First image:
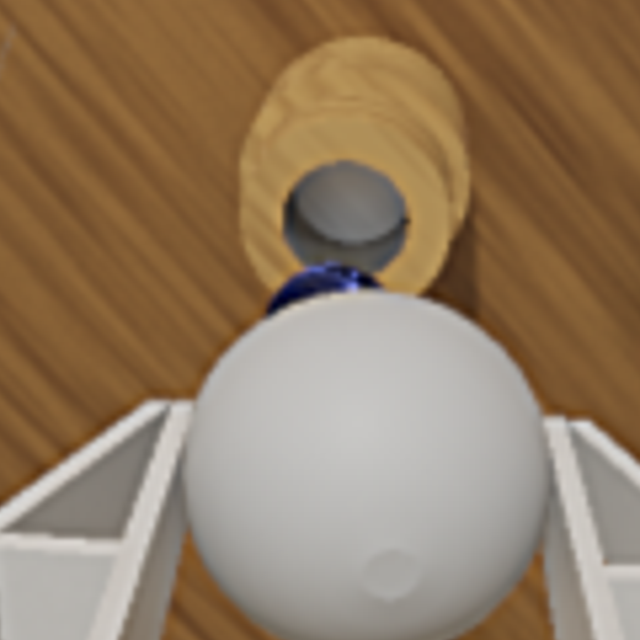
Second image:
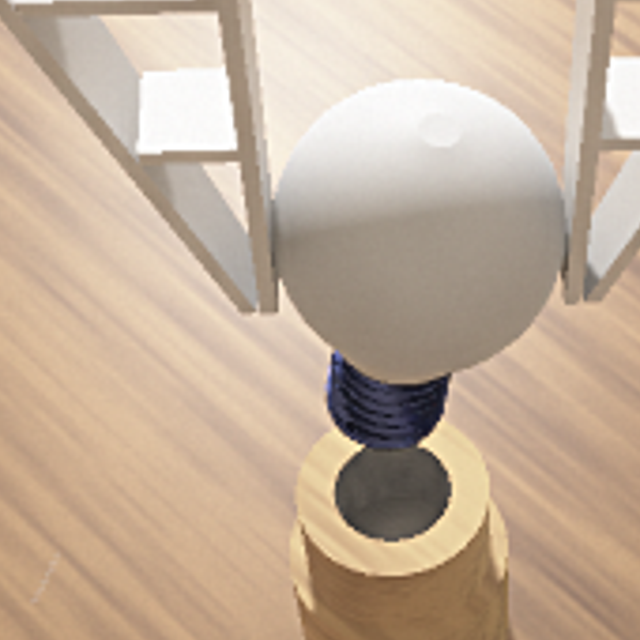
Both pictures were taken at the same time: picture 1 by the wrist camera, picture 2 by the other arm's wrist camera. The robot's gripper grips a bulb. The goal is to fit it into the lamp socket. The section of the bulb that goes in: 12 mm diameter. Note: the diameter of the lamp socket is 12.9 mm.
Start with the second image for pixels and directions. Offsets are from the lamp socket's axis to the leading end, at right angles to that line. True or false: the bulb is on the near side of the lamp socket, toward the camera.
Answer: True

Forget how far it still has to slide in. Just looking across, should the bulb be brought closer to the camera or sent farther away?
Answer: farther away

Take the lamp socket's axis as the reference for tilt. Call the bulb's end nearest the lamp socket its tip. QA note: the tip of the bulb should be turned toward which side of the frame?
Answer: Right

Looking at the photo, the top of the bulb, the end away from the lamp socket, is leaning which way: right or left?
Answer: right

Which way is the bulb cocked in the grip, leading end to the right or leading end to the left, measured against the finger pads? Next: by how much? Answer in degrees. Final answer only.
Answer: Left, 8°
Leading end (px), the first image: (329,324)
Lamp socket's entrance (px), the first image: (345,222)
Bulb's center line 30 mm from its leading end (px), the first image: (371,496)
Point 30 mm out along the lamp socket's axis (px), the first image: (320,342)
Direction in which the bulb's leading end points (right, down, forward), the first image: [-0.16, -0.31, 0.94]
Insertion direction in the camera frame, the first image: [0.01, -0.32, 0.95]
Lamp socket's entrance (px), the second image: (392,490)
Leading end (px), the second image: (383,403)
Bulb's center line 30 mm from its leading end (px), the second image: (423,207)
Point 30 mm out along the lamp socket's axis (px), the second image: (376,328)
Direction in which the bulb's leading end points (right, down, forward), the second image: [-0.14, 0.54, 0.83]
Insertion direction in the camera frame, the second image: [0.02, 0.53, 0.85]
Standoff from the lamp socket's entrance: 21 mm
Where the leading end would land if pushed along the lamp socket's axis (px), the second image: (394,508)
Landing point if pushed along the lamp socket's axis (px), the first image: (345,244)
